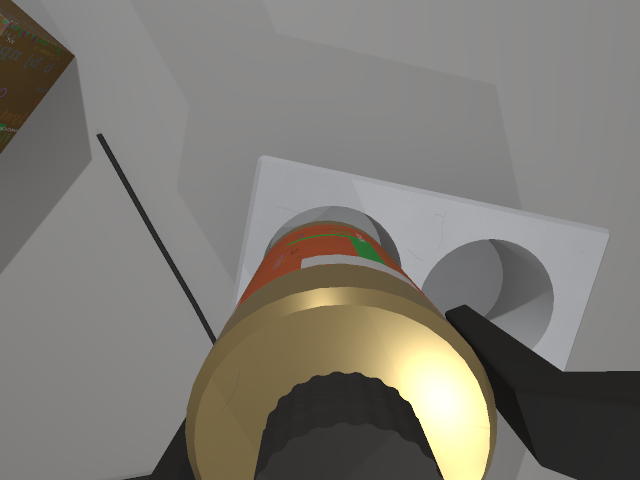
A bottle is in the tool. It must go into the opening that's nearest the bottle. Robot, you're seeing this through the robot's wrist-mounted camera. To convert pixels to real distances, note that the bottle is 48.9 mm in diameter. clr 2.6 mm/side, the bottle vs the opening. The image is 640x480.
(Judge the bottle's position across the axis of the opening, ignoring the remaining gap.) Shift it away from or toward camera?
Toward

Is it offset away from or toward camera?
Away

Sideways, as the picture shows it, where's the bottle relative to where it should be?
Too far left
